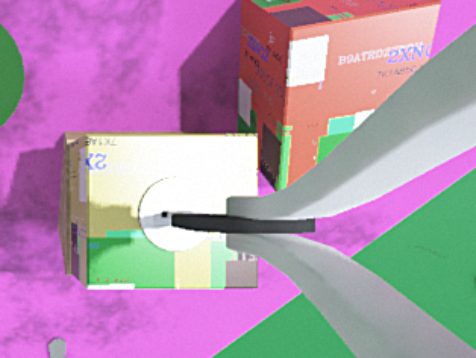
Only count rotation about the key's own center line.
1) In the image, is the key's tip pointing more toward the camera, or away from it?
Away
